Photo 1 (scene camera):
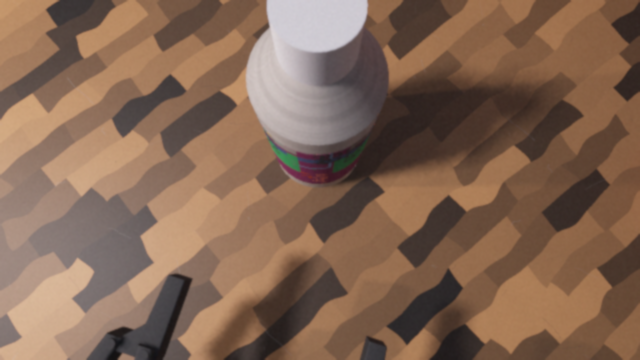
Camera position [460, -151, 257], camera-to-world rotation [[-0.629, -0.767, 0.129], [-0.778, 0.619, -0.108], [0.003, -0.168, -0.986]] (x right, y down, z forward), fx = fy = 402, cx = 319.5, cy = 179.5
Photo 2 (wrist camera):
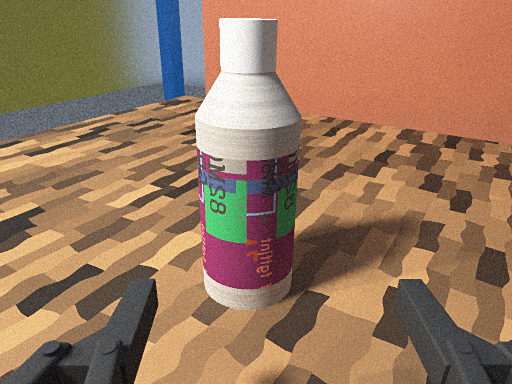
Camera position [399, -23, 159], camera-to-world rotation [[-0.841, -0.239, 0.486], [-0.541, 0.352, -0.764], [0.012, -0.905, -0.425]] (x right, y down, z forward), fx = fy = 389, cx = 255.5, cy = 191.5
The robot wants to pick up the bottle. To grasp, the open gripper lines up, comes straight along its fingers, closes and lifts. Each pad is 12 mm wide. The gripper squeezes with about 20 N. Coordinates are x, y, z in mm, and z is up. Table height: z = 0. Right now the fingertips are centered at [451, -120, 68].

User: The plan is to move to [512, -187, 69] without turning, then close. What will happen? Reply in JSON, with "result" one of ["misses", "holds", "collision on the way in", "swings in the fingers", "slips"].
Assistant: {"result": "holds"}

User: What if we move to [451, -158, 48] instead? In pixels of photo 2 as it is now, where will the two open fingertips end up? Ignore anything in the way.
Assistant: [223, 281] and [411, 281]

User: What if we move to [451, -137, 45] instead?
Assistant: [192, 314] and [397, 314]

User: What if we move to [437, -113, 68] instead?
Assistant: [172, 321] and [435, 321]
